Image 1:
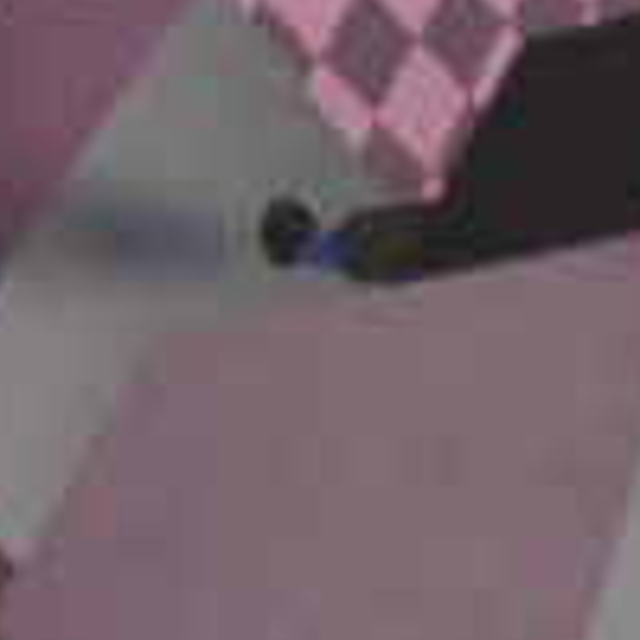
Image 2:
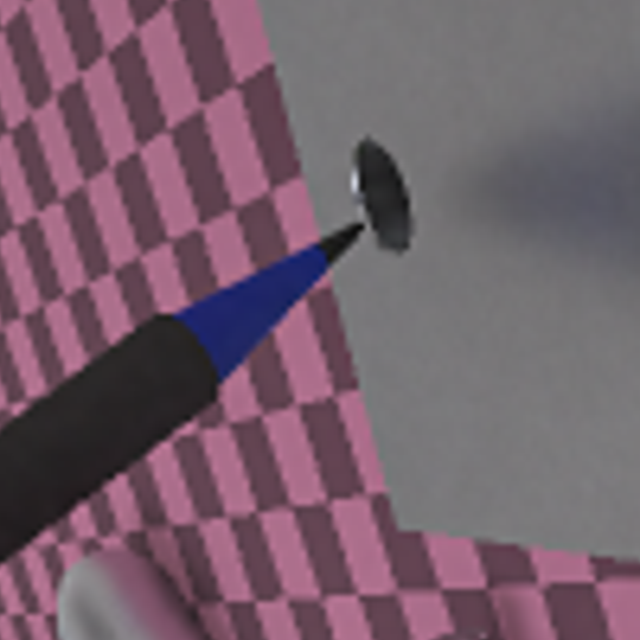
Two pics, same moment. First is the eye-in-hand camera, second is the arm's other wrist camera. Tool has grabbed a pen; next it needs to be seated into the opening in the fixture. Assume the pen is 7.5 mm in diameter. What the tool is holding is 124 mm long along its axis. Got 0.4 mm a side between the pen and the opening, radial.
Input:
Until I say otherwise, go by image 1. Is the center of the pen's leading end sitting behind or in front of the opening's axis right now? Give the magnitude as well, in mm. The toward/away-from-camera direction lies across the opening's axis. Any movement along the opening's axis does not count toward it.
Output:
In front, 3.1 mm
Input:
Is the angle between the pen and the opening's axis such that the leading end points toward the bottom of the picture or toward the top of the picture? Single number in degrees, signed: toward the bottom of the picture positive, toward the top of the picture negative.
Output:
4
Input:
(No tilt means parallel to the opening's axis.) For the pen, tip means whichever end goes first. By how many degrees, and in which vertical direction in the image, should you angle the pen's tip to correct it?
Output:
4° up
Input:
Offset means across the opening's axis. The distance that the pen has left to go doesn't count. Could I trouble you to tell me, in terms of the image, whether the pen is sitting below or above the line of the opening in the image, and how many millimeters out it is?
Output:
Below, 2.3 mm
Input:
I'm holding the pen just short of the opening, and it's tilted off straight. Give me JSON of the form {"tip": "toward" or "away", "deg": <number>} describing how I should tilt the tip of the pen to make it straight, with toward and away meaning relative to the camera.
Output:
{"tip": "toward", "deg": 16}
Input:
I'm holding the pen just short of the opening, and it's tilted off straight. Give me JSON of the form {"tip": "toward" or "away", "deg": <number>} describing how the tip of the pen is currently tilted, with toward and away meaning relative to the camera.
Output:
{"tip": "away", "deg": 16}
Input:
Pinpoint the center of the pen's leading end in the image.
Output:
[292, 255]
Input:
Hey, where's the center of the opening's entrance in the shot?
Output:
[291, 232]
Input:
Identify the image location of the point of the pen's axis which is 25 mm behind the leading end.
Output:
[403, 242]
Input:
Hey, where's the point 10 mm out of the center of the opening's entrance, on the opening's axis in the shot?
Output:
[353, 235]
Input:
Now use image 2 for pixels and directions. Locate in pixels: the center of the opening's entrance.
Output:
[381, 199]
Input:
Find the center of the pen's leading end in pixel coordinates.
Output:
[361, 225]
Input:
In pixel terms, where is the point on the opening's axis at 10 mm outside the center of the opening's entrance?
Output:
[264, 239]
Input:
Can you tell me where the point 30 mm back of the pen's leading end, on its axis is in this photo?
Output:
[53, 456]
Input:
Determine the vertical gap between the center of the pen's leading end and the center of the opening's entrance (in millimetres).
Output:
3.9 mm
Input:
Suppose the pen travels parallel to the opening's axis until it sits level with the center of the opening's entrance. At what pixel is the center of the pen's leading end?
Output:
[406, 210]
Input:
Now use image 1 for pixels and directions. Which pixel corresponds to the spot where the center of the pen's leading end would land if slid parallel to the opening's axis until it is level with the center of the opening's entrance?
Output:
[269, 253]
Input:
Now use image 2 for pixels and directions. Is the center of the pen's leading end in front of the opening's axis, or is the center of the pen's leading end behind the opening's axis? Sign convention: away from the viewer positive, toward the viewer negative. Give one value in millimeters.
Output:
-3.6
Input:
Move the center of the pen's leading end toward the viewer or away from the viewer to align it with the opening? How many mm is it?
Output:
Away, 3.6 mm
